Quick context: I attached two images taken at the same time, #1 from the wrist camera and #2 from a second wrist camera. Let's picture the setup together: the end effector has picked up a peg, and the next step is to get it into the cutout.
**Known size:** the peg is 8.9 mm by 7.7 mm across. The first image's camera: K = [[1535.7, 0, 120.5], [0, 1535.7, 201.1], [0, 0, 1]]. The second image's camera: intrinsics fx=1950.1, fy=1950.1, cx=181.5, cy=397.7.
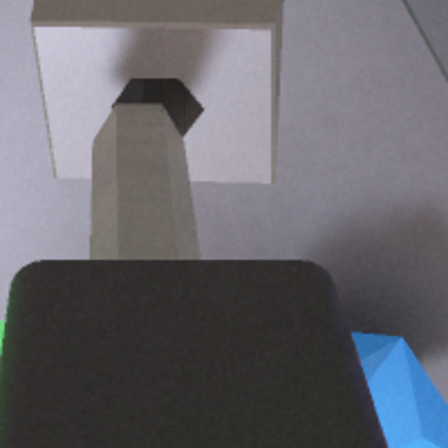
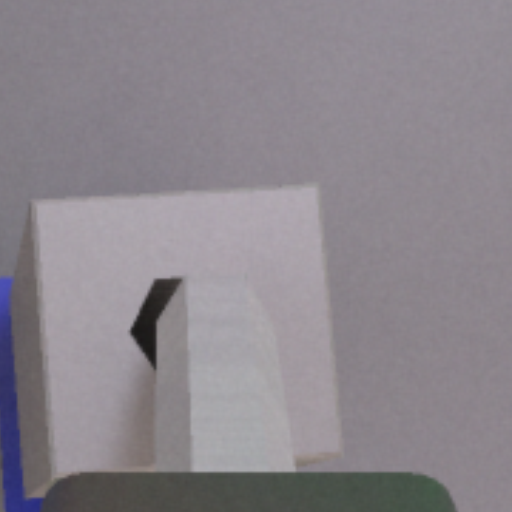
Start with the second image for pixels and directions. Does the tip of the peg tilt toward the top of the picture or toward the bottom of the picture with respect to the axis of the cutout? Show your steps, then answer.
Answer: Tip at x=214, y=320
20 mm back along its center line: x=221, y=420
If it were straight, that would be at x=254, y=284
The difference has a component of 132.9 px toward the bottom of the picture
At about 14.88 px/mm, that's 132.9 / 14.88 = 8.9 mm
Its tail end leans asin(8.9 / 20) = 26° that way, so its tip points toward the top of the picture
So: Up
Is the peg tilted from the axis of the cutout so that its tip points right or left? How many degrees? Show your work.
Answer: Tip at x=214, y=320
20 mm back along its center line: x=221, y=420
If it were straight, that would be at x=254, y=284
The difference has a component of 28.4 px left
At about 14.8 px/mm, that's 28.4 / 14.8 = 1.9 mm
Its tail end leans asin(1.9 / 20) = 5° that way, so its tip points right
So: Right, 5°
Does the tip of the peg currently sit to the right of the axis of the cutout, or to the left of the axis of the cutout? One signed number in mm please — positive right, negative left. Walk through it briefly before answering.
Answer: Tip at x=214, y=320, cutout at x=188, y=328
Gap along the axis ≈ 4.4 mm
Pushed straight in, it lands at x=207, y=326
Its miss has a component of 18.9 px right
Scale that way ≈ 12.58 px/mm
Offset = 18.9 / 12.58 = 1.5 mm
So: 1.5
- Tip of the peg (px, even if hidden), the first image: x=138, y=140
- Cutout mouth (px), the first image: x=157, y=108
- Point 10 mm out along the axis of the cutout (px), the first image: x=148, y=182
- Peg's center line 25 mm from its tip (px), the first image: x=144, y=242
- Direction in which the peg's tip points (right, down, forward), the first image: [-0.01, -0.37, 0.93]
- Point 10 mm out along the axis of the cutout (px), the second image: x=204, y=312
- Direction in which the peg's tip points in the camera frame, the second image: [-0.01, -0.37, 0.93]
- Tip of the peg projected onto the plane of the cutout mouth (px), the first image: x=142, y=108
